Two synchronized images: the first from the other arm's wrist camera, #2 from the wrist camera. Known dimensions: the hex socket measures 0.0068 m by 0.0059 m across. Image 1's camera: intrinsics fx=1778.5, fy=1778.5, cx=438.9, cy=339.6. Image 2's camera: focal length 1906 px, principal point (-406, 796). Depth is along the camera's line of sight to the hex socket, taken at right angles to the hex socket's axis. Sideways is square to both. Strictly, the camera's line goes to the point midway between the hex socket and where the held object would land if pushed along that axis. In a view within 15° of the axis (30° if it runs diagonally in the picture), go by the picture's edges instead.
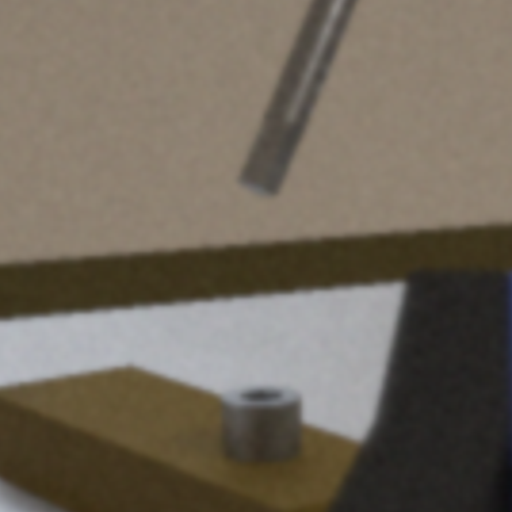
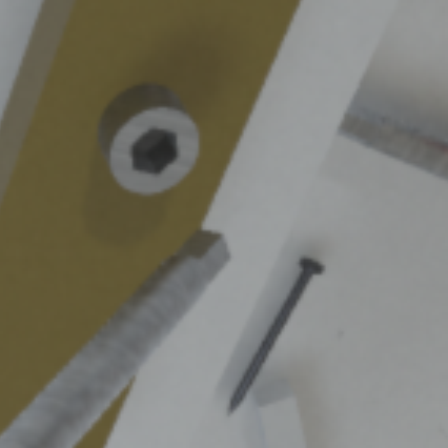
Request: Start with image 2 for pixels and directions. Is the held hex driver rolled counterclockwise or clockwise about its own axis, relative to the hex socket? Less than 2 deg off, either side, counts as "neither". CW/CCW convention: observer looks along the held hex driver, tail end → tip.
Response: counterclockwise
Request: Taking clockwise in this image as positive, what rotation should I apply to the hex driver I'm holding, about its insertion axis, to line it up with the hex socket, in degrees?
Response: +11.8°
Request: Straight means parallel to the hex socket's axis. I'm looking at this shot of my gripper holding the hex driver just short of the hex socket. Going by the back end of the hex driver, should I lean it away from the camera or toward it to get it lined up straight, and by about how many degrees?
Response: Away from the camera, 21.3°
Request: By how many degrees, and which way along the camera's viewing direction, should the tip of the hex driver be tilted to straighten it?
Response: 21.3° toward the camera
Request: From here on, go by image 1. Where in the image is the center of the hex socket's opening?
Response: (261, 395)
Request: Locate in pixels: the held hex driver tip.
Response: (256, 189)
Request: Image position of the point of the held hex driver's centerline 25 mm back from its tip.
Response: (322, 30)
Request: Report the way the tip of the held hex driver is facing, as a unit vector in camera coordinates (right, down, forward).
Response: [-0.35, 0.92, -0.18]
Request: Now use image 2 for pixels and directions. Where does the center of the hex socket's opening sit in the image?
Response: (154, 151)
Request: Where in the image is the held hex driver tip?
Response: (206, 251)
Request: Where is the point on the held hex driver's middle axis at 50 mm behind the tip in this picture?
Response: (59, 416)
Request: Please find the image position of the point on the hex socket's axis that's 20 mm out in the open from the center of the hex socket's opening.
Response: (189, 216)
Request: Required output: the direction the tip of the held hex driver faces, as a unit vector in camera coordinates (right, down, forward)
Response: [0.51, -0.53, 0.68]
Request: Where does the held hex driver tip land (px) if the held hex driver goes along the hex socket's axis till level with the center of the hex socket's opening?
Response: (153, 151)
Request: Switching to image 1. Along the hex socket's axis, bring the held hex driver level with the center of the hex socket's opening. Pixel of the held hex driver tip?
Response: (261, 395)
